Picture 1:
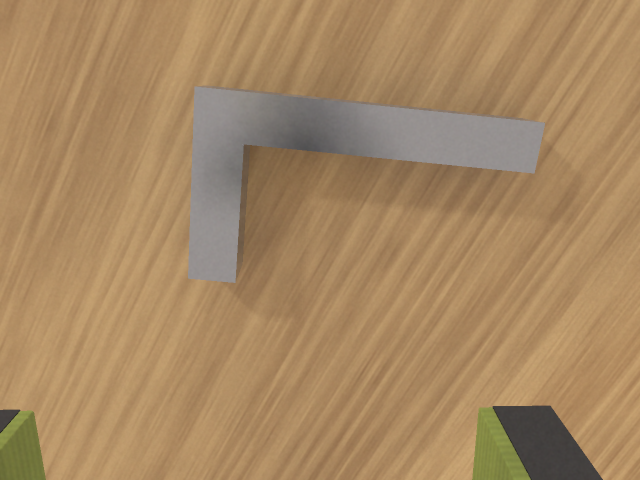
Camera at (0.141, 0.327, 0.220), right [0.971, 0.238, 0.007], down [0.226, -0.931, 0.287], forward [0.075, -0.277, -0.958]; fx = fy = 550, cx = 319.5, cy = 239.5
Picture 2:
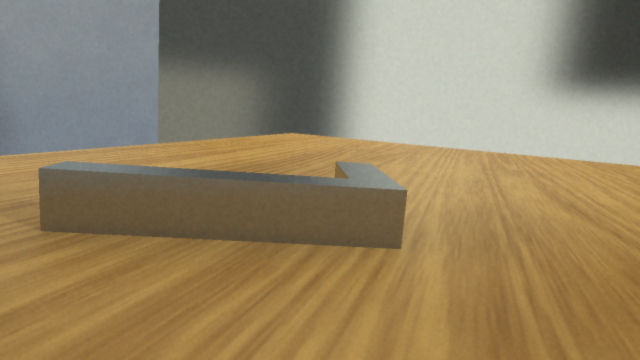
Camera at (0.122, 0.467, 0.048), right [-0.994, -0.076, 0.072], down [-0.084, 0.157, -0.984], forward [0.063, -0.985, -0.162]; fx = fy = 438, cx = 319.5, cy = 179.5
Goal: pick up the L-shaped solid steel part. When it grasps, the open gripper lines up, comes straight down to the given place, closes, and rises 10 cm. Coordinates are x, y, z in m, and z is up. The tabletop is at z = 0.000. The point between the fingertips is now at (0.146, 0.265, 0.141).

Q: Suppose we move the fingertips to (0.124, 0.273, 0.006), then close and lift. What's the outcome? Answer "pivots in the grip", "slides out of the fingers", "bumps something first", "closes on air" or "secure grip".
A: secure grip

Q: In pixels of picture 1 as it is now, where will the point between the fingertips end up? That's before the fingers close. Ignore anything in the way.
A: (242, 202)
